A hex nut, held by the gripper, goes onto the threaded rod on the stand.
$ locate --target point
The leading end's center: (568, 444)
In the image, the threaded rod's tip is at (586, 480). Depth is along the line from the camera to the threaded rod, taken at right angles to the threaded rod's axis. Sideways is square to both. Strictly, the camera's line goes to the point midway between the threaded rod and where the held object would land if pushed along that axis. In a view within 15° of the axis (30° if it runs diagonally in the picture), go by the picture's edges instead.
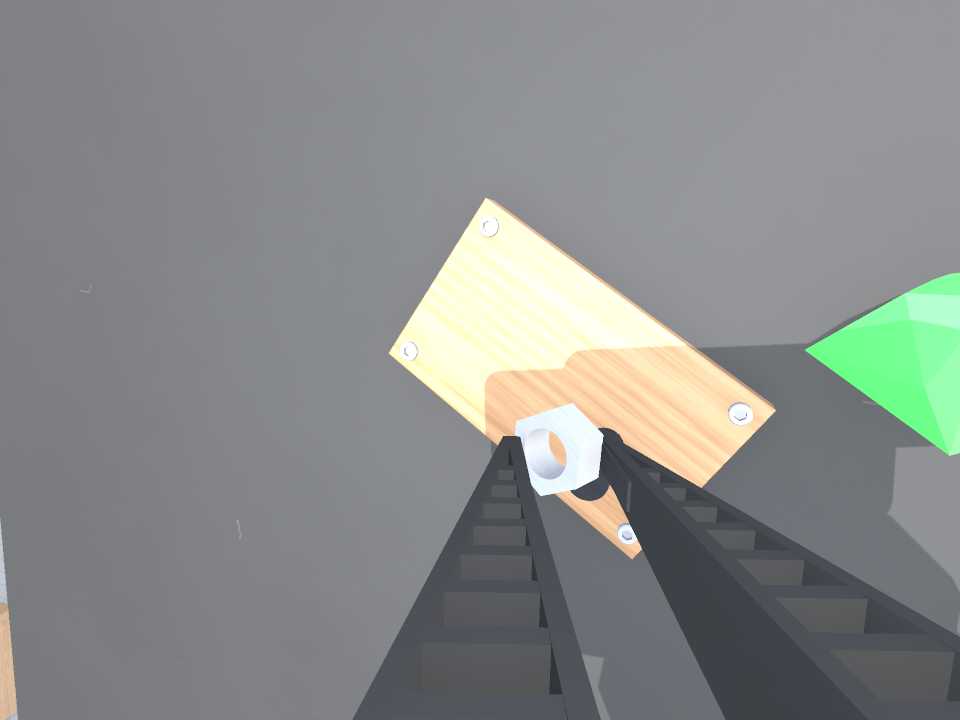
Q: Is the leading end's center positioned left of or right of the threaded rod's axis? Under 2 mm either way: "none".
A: Left

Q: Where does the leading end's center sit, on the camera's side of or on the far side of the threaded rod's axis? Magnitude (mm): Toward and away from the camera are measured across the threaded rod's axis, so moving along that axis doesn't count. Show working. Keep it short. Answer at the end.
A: Leading end at (568, 444), threaded rod at (586, 480)
Gap along the axis ≈ 4.7 mm
Pushed straight on, it lands at (573, 437)
Its miss has a component of 29.1 px towards the camera
Scale that way ≈ 4.21 px/mm
Offset = 29.1 / 4.21 = 6.9 mm
Final answer: Camera's side, 6.9 mm

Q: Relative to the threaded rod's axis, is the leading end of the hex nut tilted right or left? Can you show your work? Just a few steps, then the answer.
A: Leading end at (568, 444)
10 mm back along its center line: (540, 455)
If it were straight, that would be at (557, 459)
The difference has a component of 17.1 px left
At about 5.16 px/mm, that's 17.1 / 5.16 = 3.3 mm
Its rear end leans asin(3.3 / 10) = 19° that way, so its leading end points right
Final answer: Right

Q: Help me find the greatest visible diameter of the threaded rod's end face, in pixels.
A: 45 px

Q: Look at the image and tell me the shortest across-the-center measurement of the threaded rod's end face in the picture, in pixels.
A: 40 px

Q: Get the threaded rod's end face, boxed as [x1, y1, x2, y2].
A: [565, 459, 608, 501]

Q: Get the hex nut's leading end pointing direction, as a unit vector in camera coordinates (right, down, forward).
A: [0.68, -0.11, 0.72]
